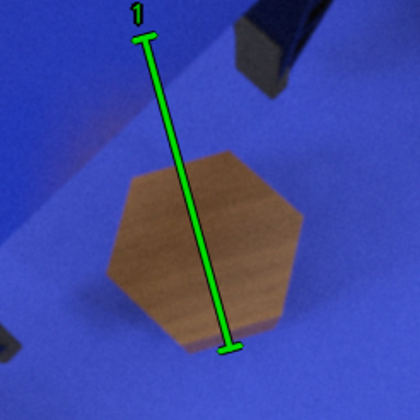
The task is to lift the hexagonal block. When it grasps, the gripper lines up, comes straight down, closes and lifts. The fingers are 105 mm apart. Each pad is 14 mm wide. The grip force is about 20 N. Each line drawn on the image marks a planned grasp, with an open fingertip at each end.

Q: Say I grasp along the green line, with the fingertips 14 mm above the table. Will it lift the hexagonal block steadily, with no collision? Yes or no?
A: Yes
